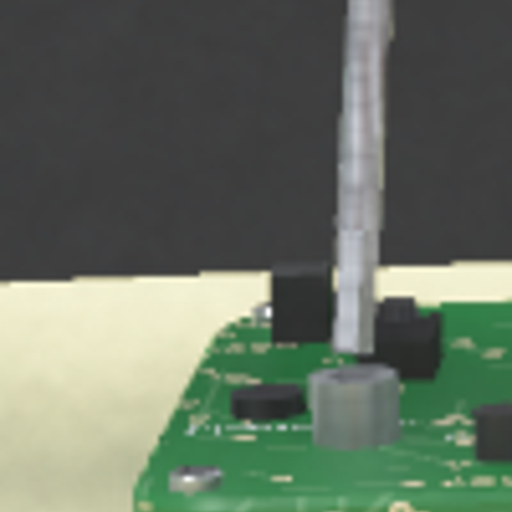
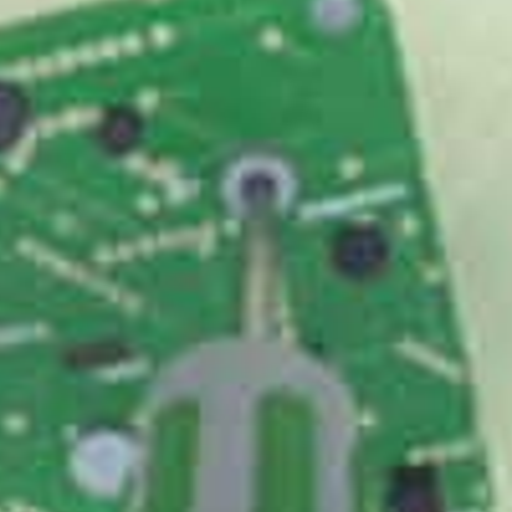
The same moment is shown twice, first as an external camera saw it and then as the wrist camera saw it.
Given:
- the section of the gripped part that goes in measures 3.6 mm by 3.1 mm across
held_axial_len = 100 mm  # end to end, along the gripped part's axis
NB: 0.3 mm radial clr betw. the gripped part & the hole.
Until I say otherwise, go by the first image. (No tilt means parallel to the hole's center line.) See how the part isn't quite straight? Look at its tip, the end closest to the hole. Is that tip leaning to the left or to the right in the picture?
Left
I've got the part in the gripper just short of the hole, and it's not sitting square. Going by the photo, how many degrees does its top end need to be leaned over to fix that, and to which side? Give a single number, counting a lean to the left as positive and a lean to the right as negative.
6.6°
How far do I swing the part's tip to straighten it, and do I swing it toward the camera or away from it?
10.5°, away from the camera
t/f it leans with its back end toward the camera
false
